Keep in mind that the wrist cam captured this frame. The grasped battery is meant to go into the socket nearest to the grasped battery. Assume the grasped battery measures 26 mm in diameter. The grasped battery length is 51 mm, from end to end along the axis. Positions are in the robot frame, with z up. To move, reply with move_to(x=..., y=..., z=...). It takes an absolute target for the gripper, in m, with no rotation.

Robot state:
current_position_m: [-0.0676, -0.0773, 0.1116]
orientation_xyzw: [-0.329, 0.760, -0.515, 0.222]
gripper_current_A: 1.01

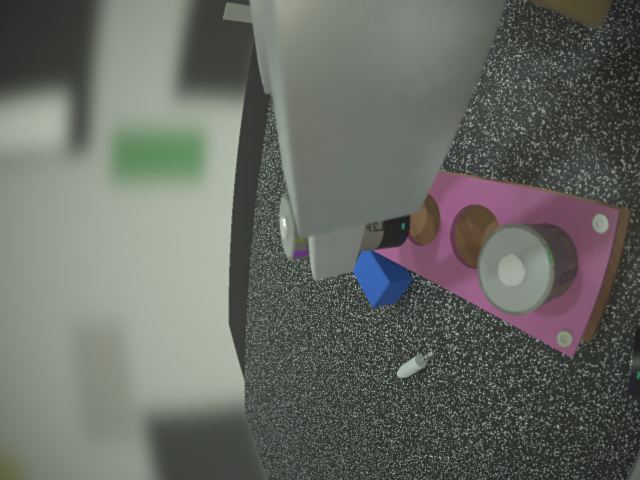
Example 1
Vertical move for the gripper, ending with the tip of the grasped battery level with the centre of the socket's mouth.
move_to(x=-0.0676, y=-0.0773, z=0.0949)
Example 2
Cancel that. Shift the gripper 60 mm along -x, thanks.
move_to(x=-0.1276, y=-0.0773, z=0.1116)
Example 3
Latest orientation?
[-0.329, 0.760, -0.515, 0.222]
